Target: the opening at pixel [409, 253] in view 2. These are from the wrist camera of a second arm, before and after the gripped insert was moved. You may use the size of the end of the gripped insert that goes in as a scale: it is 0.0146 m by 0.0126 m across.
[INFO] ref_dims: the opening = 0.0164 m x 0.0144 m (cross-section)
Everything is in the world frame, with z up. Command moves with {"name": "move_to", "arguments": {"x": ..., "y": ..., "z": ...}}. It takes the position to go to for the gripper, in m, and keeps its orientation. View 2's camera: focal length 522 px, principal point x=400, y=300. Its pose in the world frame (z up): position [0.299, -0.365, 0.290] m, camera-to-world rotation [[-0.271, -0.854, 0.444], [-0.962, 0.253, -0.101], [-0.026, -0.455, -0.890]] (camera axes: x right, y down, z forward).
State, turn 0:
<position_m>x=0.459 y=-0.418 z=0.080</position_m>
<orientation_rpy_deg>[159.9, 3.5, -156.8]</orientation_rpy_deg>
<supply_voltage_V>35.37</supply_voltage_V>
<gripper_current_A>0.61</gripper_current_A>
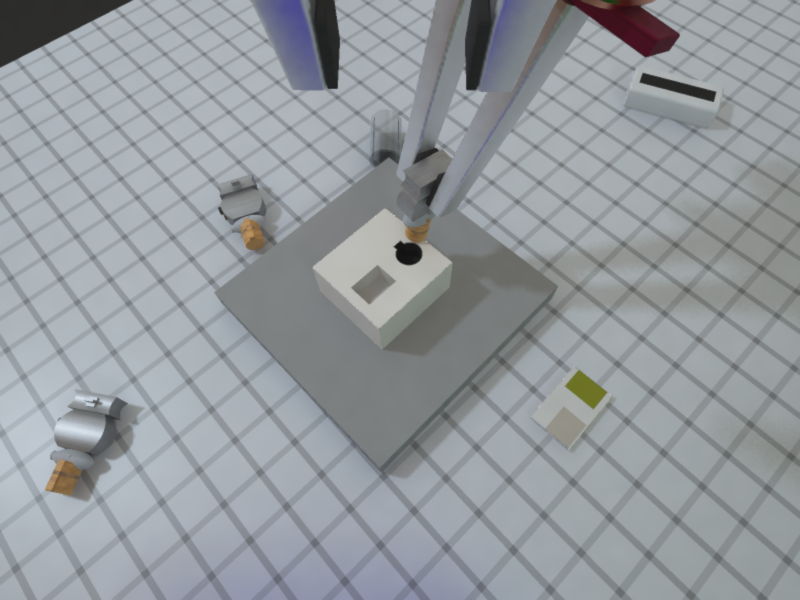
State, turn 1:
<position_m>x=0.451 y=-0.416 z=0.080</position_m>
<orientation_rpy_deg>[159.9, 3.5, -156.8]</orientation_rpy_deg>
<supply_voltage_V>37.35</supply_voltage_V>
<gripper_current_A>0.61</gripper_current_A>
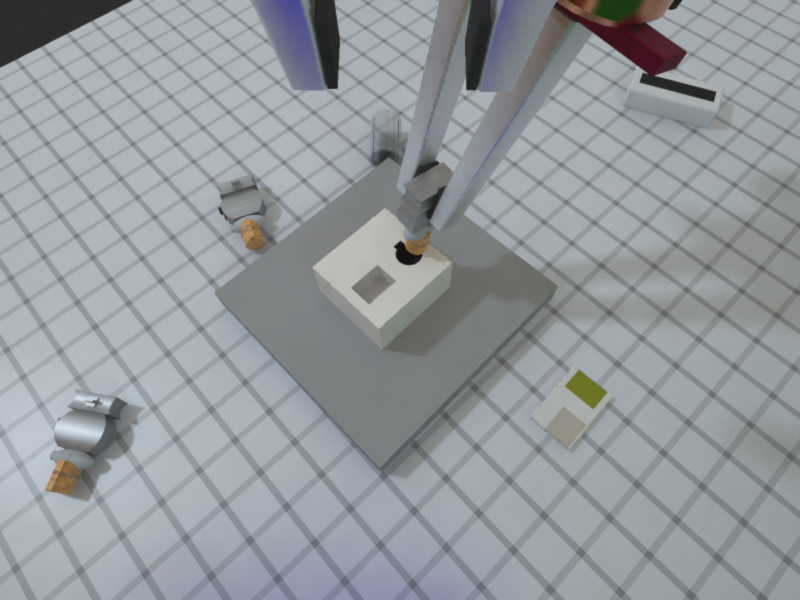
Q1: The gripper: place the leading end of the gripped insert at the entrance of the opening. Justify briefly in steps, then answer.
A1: Now at x=0.451 y=-0.416 z=0.080
Move by x=-0.003 y=0.005 z=-0.001
x: 0.451 - 0.003 = 0.448
y: -0.416 + 0.005 = -0.411
z: 0.080 - 0.001 = 0.079
Answer: {"name": "move_to", "arguments": {"x": 0.448, "y": -0.411, "z": 0.079}}

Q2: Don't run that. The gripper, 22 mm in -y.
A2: {"name": "move_to", "arguments": {"x": 0.451, "y": -0.438, "z": 0.080}}
